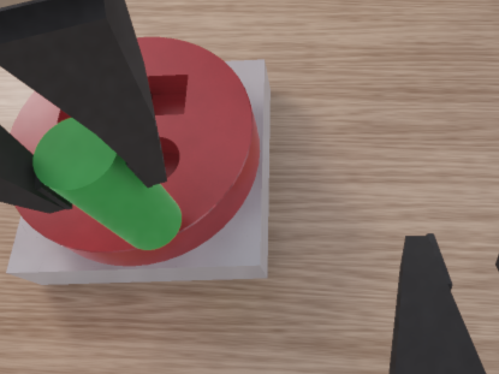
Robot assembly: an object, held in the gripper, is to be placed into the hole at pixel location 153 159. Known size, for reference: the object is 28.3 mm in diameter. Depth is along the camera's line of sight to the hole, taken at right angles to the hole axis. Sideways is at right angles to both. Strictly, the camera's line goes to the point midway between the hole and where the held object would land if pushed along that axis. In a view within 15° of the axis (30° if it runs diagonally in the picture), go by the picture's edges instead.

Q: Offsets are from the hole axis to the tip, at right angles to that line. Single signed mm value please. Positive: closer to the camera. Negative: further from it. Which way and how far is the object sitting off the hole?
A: 35
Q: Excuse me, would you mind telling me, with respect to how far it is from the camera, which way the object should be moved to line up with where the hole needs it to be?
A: Farther from the camera
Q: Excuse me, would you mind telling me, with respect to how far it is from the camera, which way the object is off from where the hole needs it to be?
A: Too near the camera
